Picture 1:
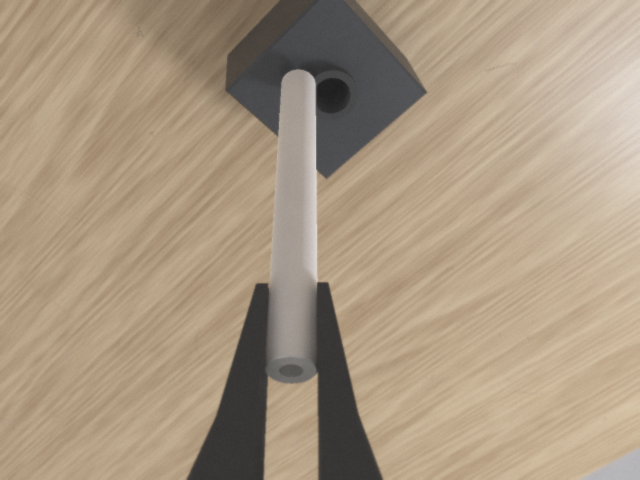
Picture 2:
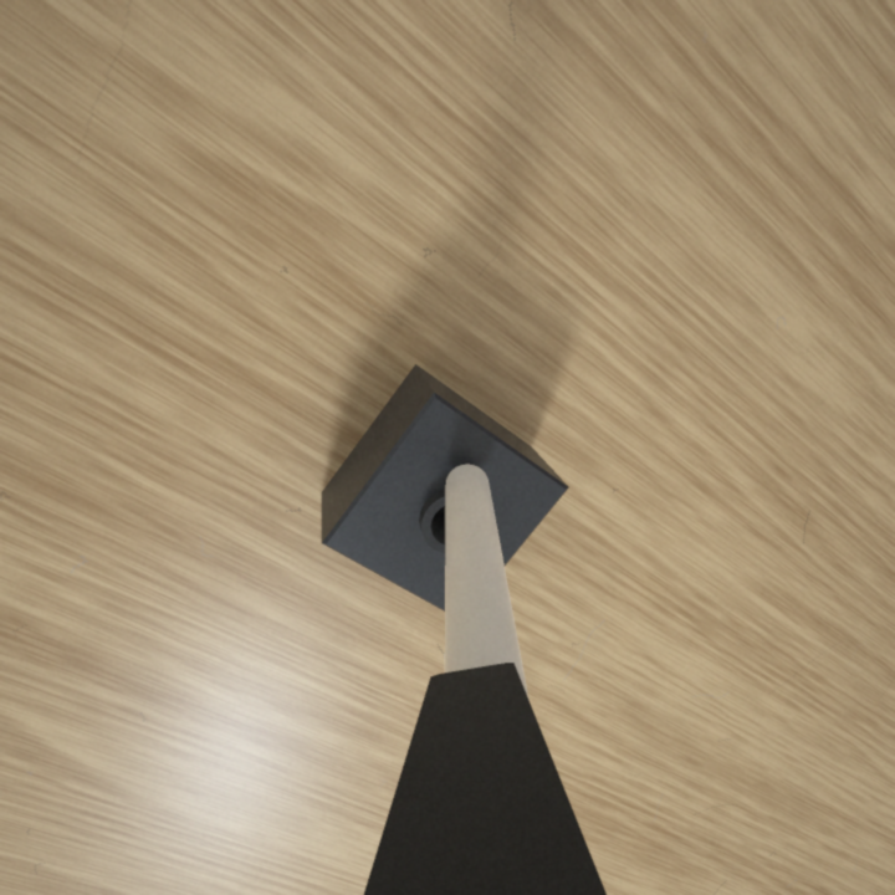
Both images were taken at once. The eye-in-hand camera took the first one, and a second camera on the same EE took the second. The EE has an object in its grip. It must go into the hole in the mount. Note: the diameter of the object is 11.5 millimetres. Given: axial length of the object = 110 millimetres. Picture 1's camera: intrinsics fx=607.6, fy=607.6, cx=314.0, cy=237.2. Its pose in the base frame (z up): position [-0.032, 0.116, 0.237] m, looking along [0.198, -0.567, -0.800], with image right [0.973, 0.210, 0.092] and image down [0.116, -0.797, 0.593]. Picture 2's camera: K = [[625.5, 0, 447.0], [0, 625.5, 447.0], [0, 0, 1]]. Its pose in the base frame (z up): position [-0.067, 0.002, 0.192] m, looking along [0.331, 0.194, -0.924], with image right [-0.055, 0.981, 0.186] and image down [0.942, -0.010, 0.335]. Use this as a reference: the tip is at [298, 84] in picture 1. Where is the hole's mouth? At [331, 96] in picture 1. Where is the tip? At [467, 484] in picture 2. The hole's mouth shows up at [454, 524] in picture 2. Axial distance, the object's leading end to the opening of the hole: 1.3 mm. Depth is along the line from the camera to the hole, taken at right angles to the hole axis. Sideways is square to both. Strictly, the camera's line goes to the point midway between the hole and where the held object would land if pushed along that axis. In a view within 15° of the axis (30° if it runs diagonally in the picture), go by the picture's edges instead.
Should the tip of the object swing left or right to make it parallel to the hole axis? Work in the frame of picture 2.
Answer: Left
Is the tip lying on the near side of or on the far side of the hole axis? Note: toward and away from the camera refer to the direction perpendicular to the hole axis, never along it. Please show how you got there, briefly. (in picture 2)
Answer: Picture 2: tip at [467, 484], hole at [454, 524]
Picture 1: tip at [298, 84], hole at [331, 96]
Let g be the gap along the axis, d the offset away from picture 2's camera, and s the offset to the right in picture 2
s ≈ 7.9 mm
In picture 2 it looks -8.3 mm out along the axis: 0.49 g + 0.87 d - 0.04 s = -8.3
In picture 1 it looks -9.7 mm across the axis (right is positive): 1.0 d + 0.01 s = -9.7
Solving: g = 1.1 mm, d = -9.8 mm
Final answer: Near side
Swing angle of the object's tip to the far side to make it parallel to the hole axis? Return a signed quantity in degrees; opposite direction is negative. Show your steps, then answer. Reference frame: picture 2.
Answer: Tip at [467, 484]
50 mm back along its center line: [475, 574]
If it were straight, that would be at [522, 585]
The difference has a component of 28.0 px to the near side
At about 4.35 px/mm, that's 28.0 / 4.35 = 6.4 mm
Its back end leans asin(6.4 / 50) = 7° that way, so its tip points to the far side
Final answer: -7
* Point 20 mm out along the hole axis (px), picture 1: [339, 121]
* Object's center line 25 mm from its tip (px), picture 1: [297, 129]
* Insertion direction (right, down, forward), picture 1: [-0.09, -0.59, 0.80]
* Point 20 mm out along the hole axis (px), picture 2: [470, 561]
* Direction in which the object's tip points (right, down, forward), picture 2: [0.00, -0.29, 0.96]
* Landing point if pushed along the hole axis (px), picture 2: [466, 482]
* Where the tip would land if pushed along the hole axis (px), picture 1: [298, 83]
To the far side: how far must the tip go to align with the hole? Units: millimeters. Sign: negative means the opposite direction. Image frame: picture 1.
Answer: +7.5
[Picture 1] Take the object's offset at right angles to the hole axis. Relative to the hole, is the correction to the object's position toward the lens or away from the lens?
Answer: Away from the lens
